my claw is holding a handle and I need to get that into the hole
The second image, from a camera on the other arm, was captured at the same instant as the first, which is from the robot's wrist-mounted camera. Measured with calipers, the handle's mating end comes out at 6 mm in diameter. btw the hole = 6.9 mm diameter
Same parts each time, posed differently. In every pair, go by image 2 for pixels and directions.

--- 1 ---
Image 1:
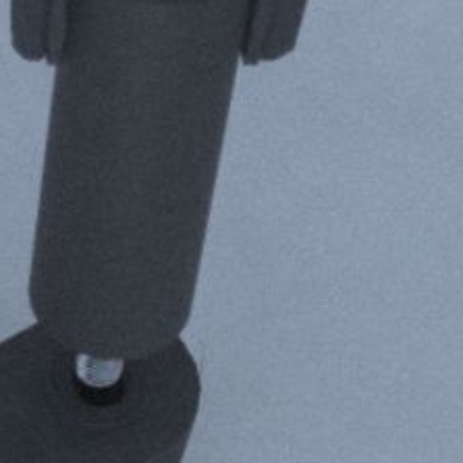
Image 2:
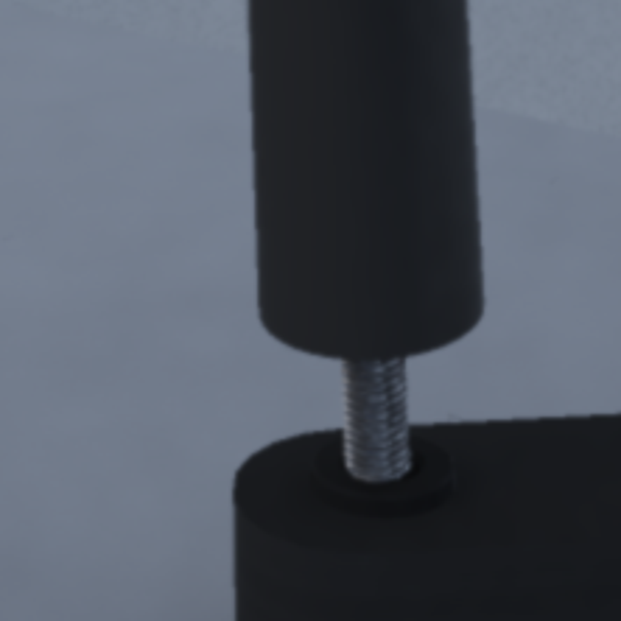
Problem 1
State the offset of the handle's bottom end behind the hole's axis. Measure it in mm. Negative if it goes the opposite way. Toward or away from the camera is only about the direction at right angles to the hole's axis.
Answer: -2
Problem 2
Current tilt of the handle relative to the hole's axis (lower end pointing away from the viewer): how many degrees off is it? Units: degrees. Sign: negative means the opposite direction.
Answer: 5
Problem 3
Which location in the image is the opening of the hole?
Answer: x=382, y=462
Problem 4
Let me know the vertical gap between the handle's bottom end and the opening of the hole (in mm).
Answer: 0 mm

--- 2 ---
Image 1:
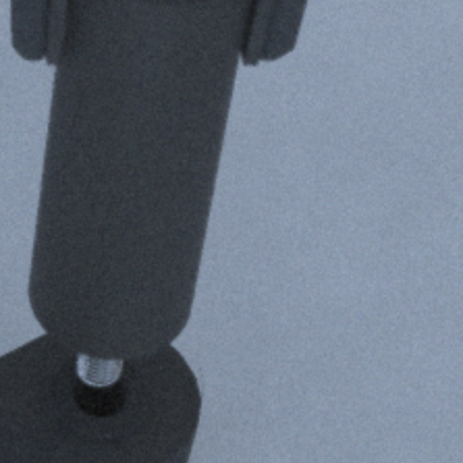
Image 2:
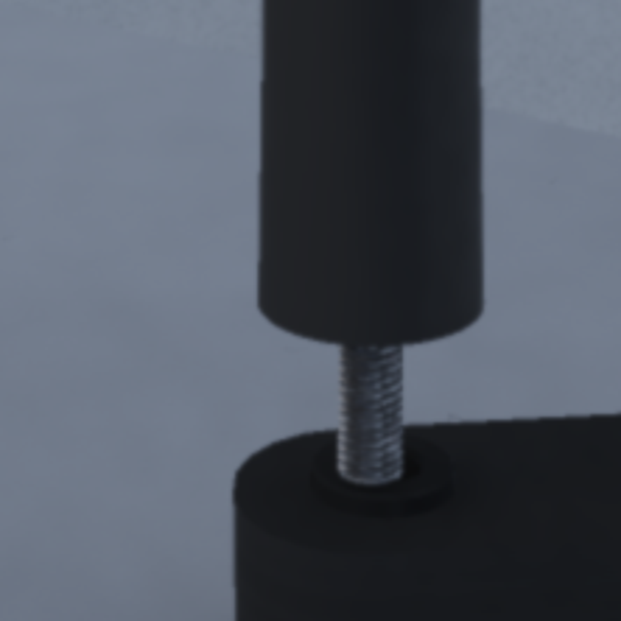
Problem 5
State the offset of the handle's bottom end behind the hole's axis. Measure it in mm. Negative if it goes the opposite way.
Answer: -3
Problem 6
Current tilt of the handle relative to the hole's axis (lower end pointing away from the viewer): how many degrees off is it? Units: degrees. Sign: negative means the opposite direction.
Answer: 0
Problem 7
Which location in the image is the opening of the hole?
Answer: x=382, y=462
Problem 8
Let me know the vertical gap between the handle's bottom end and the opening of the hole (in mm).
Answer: 1 mm

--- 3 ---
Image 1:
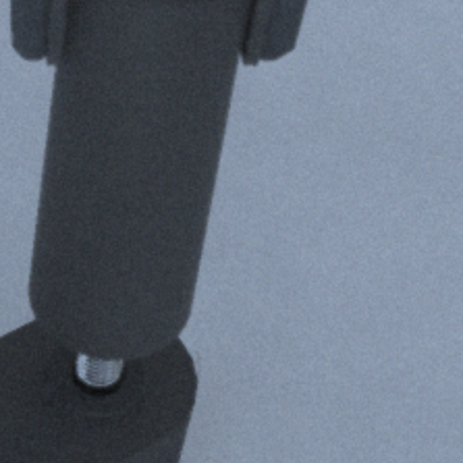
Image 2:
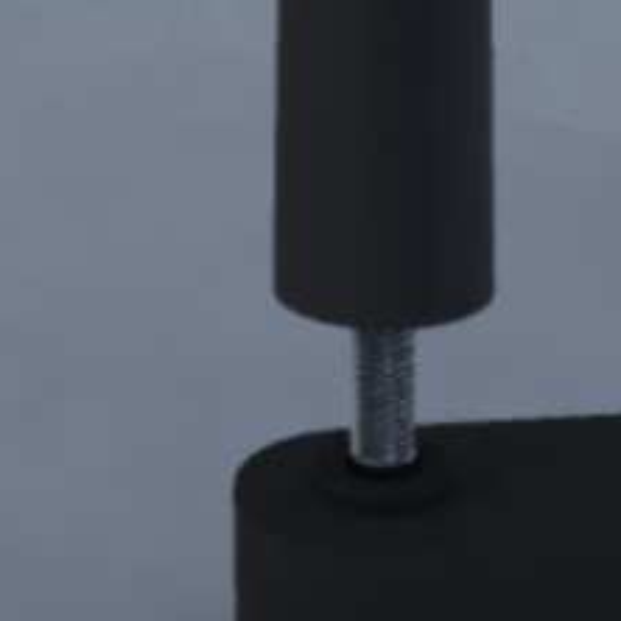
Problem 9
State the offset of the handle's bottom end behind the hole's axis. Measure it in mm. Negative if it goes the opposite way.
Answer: 0
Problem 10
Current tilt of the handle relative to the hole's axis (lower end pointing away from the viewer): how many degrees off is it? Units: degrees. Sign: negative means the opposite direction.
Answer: 0
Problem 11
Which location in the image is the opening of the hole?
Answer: x=382, y=462
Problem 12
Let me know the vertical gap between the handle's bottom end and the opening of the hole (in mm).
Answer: 1 mm

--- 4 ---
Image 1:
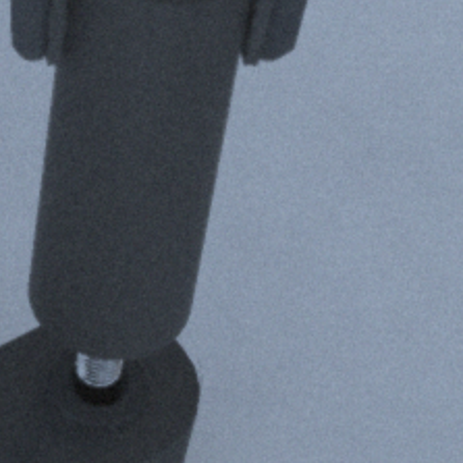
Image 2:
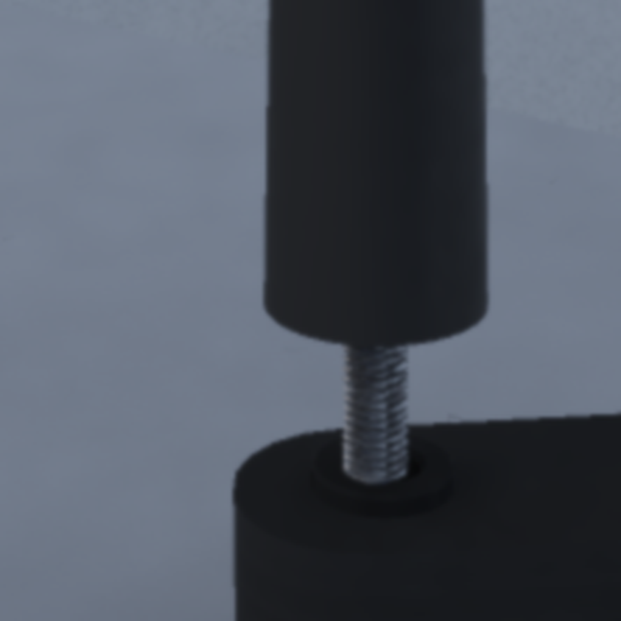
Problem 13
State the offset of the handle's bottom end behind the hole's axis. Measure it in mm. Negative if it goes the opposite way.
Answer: -2
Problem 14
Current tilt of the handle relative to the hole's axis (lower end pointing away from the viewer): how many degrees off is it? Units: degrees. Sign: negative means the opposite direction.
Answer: 0
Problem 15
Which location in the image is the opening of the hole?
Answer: x=382, y=462
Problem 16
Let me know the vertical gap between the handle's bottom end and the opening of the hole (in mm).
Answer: 0 mm
